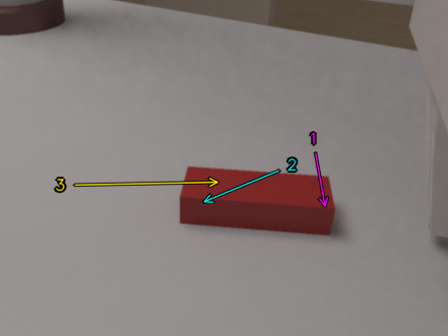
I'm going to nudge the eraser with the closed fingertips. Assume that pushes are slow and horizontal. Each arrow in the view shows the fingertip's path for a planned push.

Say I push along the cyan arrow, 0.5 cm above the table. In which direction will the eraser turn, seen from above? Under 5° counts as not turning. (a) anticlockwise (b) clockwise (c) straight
a
